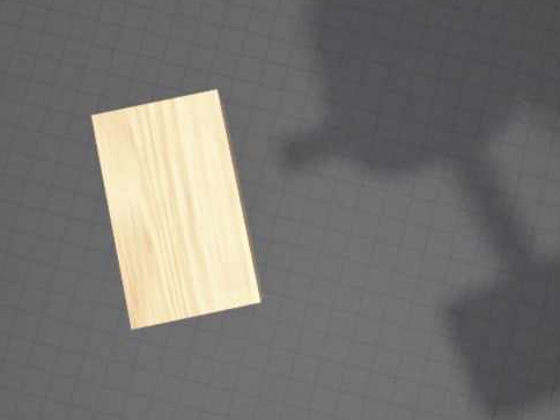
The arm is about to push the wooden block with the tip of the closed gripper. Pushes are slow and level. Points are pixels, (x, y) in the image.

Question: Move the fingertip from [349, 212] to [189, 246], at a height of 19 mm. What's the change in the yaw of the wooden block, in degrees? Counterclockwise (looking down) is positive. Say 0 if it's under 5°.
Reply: -27
